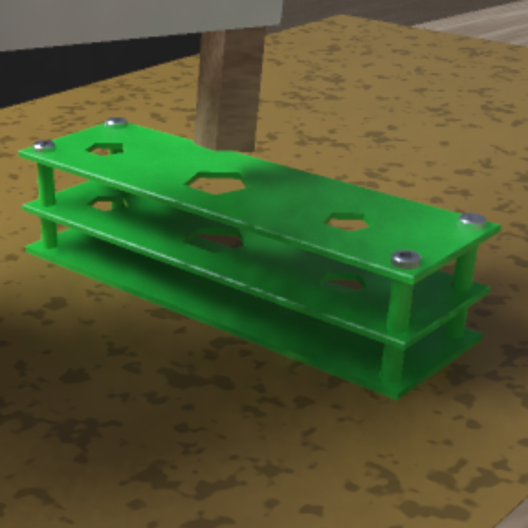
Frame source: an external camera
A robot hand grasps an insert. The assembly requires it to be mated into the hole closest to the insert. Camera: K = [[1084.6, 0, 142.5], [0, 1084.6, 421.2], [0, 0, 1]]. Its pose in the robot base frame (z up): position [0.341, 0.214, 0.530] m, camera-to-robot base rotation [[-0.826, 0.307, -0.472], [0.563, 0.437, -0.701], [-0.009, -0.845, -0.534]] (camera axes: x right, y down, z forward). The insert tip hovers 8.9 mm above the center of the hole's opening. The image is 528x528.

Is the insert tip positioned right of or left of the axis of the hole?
right

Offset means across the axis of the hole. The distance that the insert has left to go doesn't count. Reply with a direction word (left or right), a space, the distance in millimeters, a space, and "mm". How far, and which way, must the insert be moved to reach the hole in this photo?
left 2.3 mm

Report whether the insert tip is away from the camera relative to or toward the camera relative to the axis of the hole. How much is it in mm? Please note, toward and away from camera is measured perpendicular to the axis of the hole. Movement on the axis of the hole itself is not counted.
away, 3.6 mm

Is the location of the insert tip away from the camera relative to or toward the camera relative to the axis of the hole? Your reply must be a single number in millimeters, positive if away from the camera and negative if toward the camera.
3.6

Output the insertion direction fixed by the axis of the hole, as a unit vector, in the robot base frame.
[0.00, 0.00, -1.00]

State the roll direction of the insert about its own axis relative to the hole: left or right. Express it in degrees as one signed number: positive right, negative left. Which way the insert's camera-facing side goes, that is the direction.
-17

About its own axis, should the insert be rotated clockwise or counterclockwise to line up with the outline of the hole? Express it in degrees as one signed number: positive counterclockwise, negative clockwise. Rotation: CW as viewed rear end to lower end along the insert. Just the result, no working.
17

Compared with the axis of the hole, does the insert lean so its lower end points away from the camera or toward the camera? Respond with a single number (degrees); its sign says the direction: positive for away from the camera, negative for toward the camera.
-8

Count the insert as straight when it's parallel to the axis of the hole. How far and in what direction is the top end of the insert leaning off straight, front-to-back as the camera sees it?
8° away from the camera

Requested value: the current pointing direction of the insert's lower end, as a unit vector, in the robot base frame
[0.13, 0.08, -0.99]

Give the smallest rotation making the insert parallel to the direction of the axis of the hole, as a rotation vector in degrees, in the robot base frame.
[-4, 7, 0]

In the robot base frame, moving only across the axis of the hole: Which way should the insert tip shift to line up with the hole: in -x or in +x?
+x

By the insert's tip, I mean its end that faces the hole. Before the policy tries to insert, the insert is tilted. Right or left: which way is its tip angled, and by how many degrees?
Left, 3 degrees

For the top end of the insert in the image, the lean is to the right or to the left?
right

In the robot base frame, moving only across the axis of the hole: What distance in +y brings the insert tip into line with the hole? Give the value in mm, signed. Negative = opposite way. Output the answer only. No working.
1.3
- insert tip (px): (227, 146)
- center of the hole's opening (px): (217, 181)
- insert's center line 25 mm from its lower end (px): (235, 50)
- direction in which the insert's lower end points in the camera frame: [-0.05, 0.91, 0.41]
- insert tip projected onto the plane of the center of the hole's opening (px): (226, 177)
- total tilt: 9°
